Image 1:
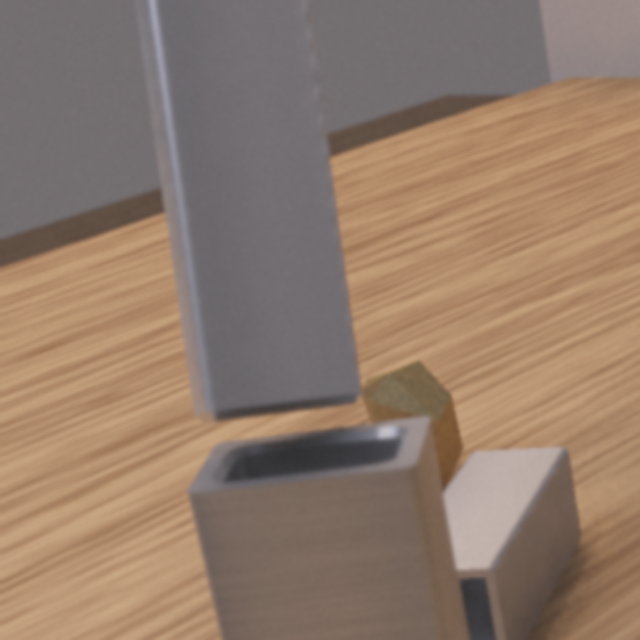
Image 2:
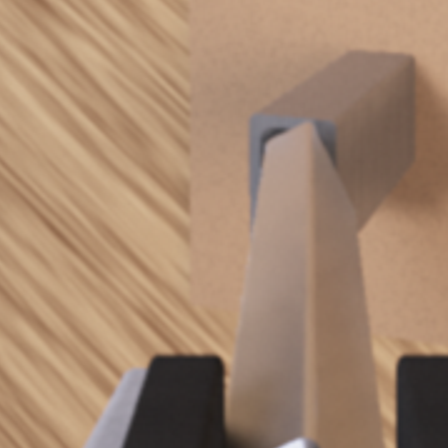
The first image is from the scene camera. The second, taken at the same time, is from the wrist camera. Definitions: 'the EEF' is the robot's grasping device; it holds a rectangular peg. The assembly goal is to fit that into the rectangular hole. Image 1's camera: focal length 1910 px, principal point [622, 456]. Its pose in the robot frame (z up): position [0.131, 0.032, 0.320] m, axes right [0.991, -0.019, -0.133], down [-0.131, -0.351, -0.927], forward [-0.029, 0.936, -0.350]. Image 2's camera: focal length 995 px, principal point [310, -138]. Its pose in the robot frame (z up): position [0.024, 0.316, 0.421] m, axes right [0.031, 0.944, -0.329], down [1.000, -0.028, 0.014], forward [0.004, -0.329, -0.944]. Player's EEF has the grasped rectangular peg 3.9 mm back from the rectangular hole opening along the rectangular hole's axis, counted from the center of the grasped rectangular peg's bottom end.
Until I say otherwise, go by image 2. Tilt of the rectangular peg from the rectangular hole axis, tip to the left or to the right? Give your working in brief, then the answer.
Tip at [310, 177]
50 mm back along its center line: [310, 295]
If it were straight, that would be at [190, 291]
The difference has a component of 113.8 px to the right
At about 6.92 px/mm, that's 113.8 / 6.92 = 16.4 mm
Its back end leans asin(16.4 / 50) = 19° that way, so its tip points to the left
Answer: Left

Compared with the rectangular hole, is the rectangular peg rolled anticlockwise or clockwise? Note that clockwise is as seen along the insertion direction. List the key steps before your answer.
Across its tip, its midline runs from [292, 185] to [328, 168]
Matched to the rectangular hole, that would run from [290, 177] to [330, 177]
So it's rolled about 26° anticlockwise
Answer: Anticlockwise

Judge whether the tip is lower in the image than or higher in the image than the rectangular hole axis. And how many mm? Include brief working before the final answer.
Tip at [310, 177], rectangular hole at [292, 189]
Gap along the axis ≈ 3.9 mm
Pushed straight in, it lands at [317, 170]
Its miss has a component of 21.3 px toward the top of the picture
Scale that way ≈ 5.28 px/mm
Offset = 21.3 / 5.28 = 4.0 mm
Answer: Higher, 4.0 mm
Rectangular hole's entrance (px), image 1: [311, 454]
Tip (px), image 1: [280, 413]
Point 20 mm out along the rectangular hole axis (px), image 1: [279, 295]
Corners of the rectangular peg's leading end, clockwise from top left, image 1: [205, 424], [216, 421], [354, 403], [340, 406]
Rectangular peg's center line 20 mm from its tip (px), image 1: [257, 252]
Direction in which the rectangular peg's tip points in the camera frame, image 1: [0.14, 0.99, 0.02]
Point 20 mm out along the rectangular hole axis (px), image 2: [252, 227]
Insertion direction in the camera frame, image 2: [0.33, -0.01, 0.94]
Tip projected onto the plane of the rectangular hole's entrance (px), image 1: [286, 443]
